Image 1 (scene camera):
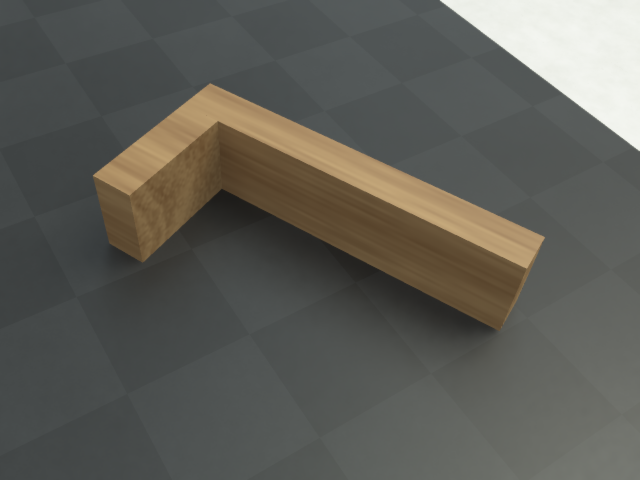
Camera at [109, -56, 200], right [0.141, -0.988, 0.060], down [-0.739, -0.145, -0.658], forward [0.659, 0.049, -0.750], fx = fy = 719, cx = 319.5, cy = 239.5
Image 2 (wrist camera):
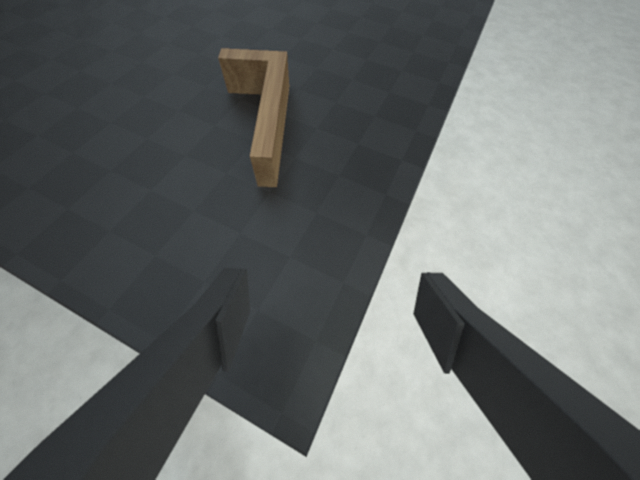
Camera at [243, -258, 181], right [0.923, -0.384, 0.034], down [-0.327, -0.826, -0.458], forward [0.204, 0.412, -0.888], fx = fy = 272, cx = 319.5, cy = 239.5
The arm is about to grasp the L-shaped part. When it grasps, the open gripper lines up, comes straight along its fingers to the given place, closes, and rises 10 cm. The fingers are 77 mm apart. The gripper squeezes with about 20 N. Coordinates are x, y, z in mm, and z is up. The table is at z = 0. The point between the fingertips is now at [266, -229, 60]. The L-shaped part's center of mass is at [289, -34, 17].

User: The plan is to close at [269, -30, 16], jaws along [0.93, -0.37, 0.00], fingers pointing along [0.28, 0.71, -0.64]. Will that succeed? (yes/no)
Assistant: yes
